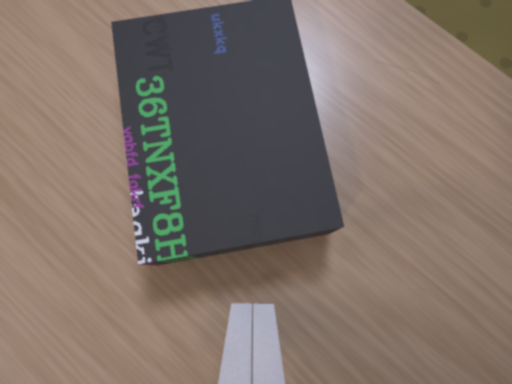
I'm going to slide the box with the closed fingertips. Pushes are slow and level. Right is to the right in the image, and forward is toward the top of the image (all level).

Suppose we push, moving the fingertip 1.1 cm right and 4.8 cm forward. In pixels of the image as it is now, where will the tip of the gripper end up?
[282, 181]

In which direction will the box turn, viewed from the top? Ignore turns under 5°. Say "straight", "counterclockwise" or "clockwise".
counterclockwise

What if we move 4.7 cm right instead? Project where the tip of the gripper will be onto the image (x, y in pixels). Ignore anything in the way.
[391, 319]

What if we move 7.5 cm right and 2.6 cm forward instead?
[464, 240]
